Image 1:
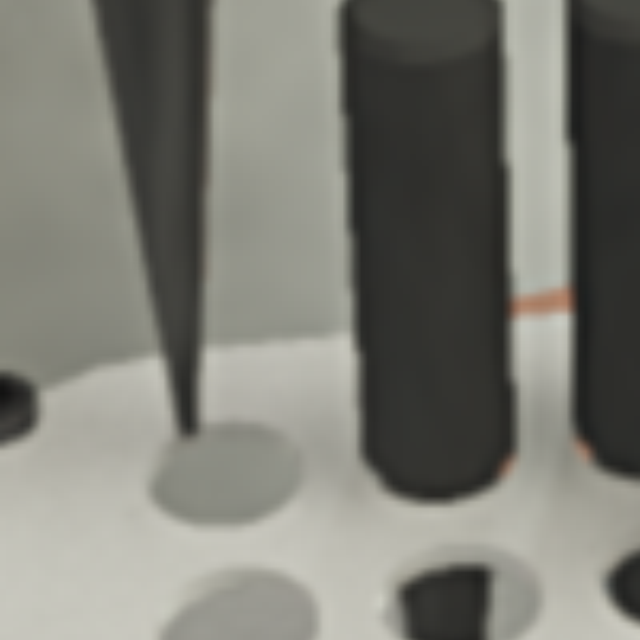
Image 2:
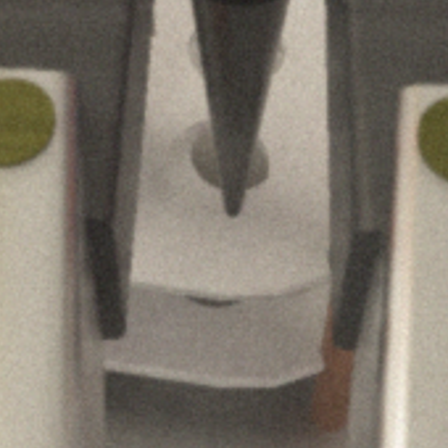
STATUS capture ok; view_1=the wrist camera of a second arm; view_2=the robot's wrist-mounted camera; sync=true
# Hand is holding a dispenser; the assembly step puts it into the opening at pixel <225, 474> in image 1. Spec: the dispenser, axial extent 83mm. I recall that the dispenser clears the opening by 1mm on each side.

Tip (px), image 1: (188, 429)
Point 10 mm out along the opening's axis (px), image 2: (218, 116)
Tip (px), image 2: (233, 209)
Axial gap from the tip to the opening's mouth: 0.2 mm
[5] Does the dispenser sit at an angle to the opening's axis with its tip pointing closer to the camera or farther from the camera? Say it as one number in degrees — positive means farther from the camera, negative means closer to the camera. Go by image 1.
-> 0
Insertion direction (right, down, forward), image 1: [-0.01, 0.86, 0.51]
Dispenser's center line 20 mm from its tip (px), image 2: (236, 108)
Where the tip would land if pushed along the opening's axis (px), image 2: (233, 209)
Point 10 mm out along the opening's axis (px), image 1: (217, 364)
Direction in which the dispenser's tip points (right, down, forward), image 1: [-0.01, 0.86, 0.51]
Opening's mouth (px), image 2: (217, 165)
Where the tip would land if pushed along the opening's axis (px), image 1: (188, 431)
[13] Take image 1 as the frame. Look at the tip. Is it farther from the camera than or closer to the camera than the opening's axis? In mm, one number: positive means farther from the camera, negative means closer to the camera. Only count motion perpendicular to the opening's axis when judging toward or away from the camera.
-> 4.9
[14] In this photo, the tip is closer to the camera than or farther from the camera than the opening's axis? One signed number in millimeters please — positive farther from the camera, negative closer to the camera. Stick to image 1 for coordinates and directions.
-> 4.9
